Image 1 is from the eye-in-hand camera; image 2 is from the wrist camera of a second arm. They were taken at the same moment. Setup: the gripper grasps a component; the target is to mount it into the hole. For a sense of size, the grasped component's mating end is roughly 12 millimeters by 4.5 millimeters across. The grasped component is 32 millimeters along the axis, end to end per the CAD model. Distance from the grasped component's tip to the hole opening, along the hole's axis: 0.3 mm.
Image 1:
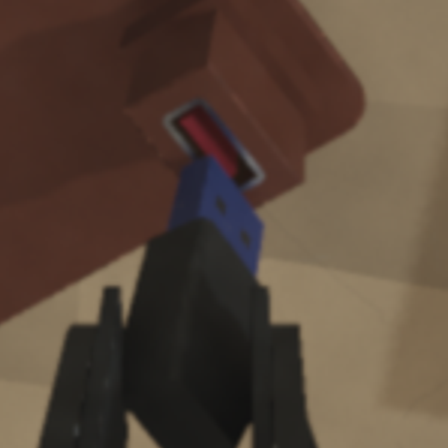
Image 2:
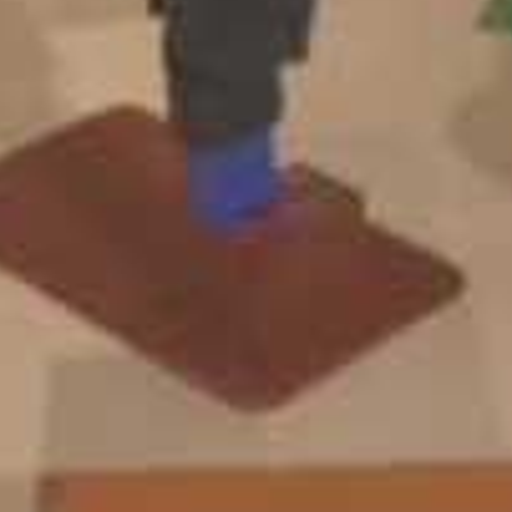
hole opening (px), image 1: [213, 148]
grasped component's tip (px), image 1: [223, 195]
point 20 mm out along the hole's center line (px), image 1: [196, 265]
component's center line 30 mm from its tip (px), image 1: [182, 408]
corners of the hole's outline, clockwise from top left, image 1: [167, 120], [200, 102], [259, 176], [227, 194]
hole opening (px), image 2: [280, 200]
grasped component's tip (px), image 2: [235, 207]
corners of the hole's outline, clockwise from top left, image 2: [235, 211], [299, 177], [324, 190], [260, 224]
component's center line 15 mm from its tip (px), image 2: [226, 108]
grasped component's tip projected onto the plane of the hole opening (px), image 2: [235, 209]
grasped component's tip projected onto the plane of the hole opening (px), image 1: [223, 193]

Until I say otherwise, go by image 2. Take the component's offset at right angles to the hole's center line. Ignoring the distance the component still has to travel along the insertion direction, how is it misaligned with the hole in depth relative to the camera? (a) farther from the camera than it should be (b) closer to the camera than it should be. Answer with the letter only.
b

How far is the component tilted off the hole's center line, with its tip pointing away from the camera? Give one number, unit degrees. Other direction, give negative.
-3

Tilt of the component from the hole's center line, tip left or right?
right

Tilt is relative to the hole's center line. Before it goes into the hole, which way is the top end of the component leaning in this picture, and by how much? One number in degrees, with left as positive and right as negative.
4°

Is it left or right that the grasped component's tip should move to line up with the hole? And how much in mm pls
right, 6 mm

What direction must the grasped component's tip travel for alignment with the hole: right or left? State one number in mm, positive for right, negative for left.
6

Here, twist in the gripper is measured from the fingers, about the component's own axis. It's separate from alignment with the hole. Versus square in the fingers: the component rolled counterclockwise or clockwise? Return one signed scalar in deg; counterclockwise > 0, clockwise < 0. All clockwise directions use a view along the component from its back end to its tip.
32
